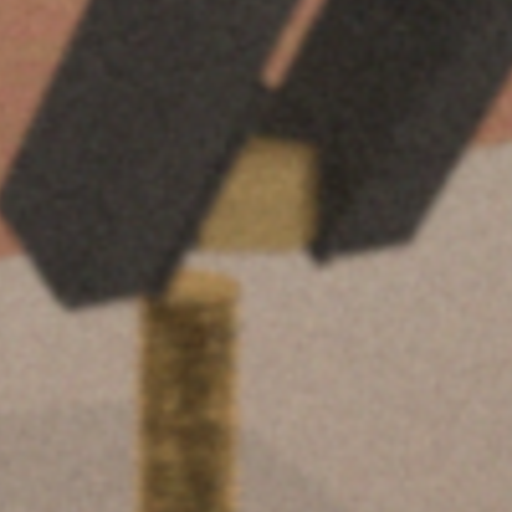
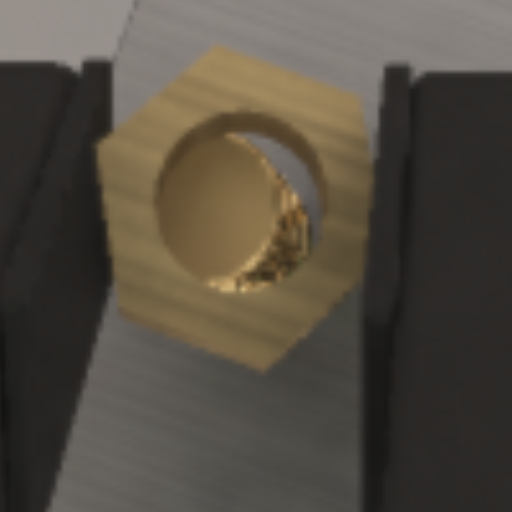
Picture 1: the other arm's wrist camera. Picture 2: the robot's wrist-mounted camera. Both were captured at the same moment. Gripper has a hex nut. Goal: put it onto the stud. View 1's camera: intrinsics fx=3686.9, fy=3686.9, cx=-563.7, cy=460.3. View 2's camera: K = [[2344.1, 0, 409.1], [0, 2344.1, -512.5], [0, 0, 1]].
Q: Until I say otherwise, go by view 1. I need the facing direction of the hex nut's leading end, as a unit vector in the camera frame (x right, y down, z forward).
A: [-0.02, 0.98, 0.22]
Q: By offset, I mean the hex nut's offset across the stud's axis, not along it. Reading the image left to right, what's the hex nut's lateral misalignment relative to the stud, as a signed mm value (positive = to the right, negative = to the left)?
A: +2.6 mm
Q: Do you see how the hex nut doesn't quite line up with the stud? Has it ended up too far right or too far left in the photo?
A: It's ended up too far right.
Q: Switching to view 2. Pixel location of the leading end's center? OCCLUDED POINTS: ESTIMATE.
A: x=239, y=217
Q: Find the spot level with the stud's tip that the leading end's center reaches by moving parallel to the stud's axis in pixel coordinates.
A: x=244, y=221
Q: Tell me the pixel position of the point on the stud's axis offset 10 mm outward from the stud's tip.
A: x=187, y=193
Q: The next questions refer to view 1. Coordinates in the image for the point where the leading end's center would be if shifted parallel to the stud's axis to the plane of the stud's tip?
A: x=217, y=279
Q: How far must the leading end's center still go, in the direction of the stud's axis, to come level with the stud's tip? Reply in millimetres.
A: 3.8 mm
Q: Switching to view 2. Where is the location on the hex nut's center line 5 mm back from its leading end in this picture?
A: x=240, y=206
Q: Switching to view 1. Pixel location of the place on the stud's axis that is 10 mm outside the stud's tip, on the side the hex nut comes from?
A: x=189, y=176
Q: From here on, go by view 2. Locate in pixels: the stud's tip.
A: x=204, y=206
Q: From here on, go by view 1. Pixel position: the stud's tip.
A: x=188, y=282
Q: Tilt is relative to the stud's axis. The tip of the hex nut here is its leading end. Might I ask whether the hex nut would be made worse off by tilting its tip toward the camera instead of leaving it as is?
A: Yes
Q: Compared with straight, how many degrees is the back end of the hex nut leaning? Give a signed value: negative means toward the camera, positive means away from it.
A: +6°
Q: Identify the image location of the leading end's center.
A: x=217, y=239
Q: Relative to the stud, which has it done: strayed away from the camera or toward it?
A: away
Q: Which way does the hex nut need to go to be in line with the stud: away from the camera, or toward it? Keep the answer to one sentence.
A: It needs to go toward the camera.
